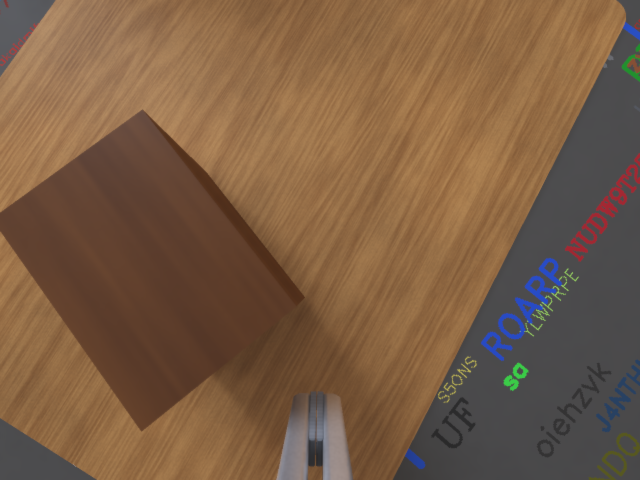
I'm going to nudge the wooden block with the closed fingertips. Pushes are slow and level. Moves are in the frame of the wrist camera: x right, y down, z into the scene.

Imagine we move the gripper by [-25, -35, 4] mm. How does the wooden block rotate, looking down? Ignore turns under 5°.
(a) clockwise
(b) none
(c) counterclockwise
c

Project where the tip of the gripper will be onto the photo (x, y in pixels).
[235, 284]

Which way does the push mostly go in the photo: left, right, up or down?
up

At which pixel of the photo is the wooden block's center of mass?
[182, 266]

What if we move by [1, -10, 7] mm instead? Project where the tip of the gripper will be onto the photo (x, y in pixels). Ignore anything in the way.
[319, 362]

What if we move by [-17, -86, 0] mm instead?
[261, 115]
